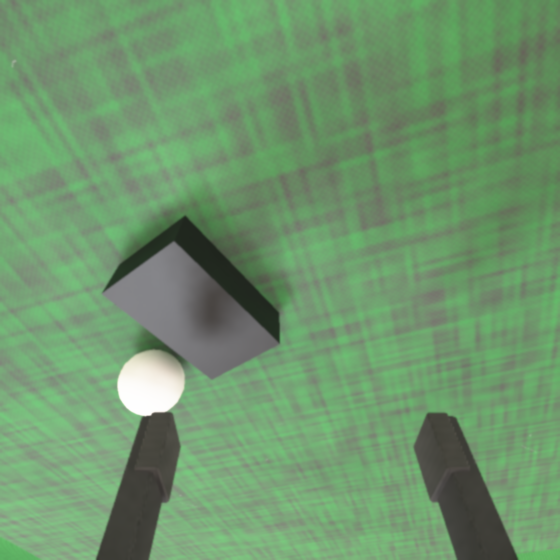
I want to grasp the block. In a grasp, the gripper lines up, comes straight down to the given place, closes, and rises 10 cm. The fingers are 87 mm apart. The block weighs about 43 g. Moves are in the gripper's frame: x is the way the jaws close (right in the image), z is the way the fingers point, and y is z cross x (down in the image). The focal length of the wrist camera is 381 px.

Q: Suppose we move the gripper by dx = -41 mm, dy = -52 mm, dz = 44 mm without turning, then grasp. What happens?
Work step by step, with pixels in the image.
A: Open fingertips: [71, 239] and [307, 241]
Their height above the table: 11 mm
Way in: clear.
The fingers overlap it by 9 mm from their tips.
They meet a corner or a slope.
That's too steep for friction to hold.
Answer: It slips out as the fingers close.

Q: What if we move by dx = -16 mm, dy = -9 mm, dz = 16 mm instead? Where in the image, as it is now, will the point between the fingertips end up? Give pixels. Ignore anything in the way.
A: [257, 378]

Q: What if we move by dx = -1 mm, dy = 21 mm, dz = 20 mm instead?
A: [291, 415]

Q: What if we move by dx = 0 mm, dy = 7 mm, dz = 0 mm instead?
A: [298, 441]

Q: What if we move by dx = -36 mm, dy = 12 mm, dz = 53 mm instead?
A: [219, 346]

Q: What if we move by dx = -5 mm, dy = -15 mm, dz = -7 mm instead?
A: [288, 421]

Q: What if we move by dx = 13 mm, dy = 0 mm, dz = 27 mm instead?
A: [325, 372]

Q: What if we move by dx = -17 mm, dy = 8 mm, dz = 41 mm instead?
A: [256, 360]

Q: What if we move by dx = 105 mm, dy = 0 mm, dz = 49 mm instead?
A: [516, 335]
